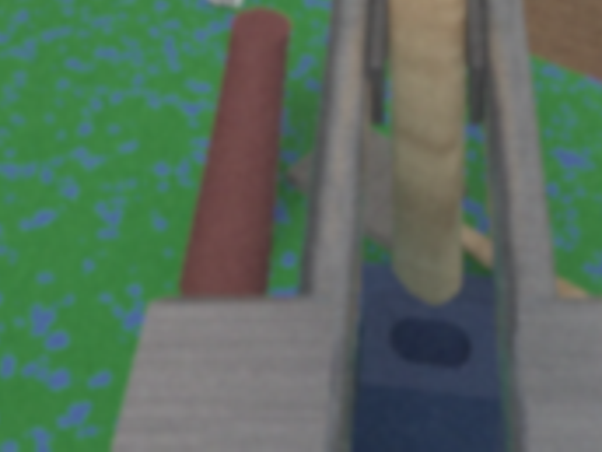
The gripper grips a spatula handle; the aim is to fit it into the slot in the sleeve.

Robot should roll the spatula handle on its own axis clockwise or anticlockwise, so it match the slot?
anticlockwise

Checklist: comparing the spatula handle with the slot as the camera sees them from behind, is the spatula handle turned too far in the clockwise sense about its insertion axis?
Yes

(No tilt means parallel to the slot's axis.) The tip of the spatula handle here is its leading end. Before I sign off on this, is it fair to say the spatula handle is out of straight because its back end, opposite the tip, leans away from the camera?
No

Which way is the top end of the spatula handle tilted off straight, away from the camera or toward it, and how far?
Toward the camera, 19 degrees

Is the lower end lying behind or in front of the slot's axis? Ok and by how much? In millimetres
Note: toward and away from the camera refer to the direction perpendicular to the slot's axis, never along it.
in front, 1 mm

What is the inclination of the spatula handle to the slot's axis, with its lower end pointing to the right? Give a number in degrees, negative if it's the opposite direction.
6
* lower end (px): (426, 288)
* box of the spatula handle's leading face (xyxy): [407, 272, 446, 305]
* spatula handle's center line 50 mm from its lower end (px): (426, 43)
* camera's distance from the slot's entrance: 17.8 cm
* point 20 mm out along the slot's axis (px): (450, 219)
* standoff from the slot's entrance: 9 mm
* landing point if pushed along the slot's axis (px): (417, 342)
